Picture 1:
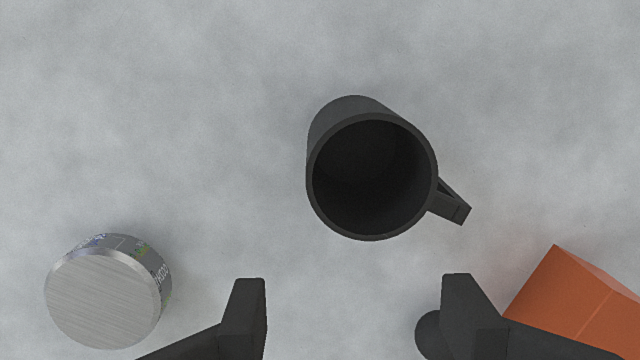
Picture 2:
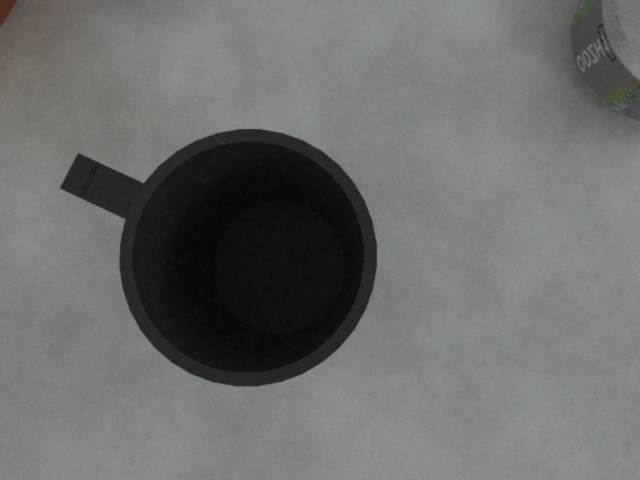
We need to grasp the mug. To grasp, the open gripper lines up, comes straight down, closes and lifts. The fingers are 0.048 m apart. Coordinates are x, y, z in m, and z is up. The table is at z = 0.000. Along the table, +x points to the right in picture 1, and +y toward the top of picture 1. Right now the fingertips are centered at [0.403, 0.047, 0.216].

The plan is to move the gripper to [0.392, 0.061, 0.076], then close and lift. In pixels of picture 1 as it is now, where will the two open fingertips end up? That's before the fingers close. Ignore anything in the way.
[271, 151] and [355, 149]

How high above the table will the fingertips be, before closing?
0.076 m

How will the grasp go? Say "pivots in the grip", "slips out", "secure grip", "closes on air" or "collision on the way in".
secure grip
